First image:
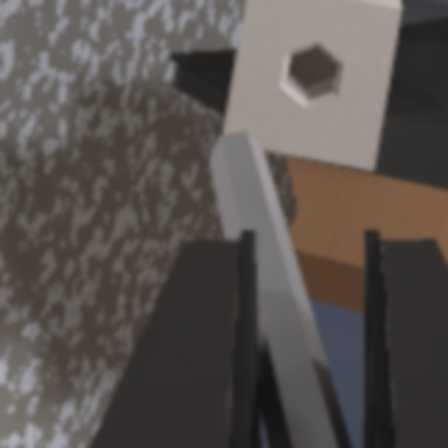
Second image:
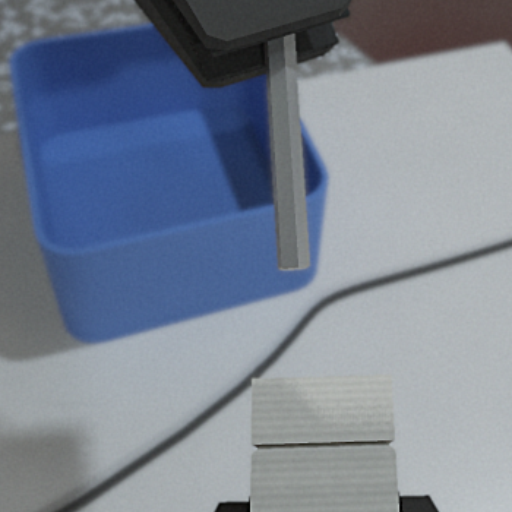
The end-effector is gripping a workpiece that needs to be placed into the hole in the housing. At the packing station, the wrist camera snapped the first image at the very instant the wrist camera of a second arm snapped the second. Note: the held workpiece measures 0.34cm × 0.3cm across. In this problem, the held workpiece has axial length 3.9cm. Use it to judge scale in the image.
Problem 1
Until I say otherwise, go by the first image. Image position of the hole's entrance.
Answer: [311, 75]
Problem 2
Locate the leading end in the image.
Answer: [236, 154]
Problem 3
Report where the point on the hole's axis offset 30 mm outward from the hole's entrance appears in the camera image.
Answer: [297, 242]
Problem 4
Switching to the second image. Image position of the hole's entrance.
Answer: [322, 384]
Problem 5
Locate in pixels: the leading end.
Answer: [294, 269]
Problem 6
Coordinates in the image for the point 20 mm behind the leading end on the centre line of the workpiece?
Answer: [281, 77]
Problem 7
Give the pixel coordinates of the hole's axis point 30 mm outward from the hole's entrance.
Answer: [315, 86]
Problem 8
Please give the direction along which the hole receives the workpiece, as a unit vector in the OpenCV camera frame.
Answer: [0.03, 0.92, -0.38]
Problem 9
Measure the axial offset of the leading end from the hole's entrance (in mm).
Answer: 11.7 mm
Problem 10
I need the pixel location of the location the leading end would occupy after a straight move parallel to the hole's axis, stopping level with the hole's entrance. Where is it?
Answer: [295, 390]
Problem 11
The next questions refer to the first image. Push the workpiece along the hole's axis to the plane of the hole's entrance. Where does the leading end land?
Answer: [248, 99]
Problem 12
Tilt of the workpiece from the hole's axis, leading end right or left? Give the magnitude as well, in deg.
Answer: Left, 11°
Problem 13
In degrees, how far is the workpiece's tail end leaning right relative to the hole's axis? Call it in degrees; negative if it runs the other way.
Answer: 11
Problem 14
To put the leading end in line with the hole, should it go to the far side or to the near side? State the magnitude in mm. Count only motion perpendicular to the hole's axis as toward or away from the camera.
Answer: Near side, 2.5 mm
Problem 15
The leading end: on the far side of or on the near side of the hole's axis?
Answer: Far side
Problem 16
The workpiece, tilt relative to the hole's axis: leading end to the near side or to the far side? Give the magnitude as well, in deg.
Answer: Near side, 3°
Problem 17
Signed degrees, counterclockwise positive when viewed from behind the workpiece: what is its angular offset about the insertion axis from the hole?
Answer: -13
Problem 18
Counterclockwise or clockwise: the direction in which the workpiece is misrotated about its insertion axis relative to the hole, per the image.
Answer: clockwise
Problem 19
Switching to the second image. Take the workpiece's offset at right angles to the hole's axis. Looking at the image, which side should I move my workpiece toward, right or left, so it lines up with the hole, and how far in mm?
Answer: Right, 2.4 mm
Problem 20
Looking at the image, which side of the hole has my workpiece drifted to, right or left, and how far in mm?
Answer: Left, 2.4 mm
